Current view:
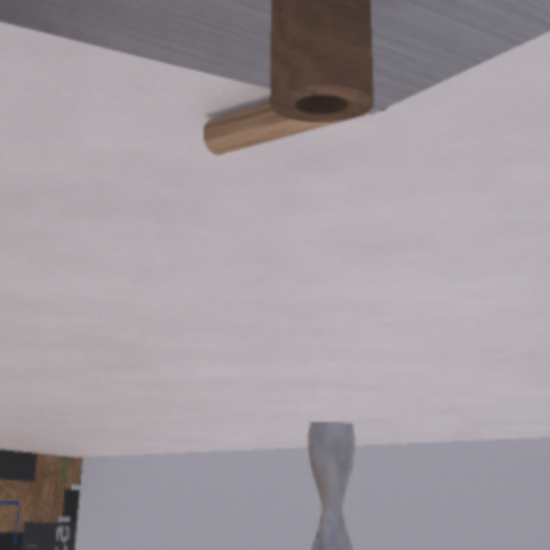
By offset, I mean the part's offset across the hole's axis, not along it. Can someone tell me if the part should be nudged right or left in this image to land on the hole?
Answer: It should be nudged left.
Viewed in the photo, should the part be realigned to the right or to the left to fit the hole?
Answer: Left
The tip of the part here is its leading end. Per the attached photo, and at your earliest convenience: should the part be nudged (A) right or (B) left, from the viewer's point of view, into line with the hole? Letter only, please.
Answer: B
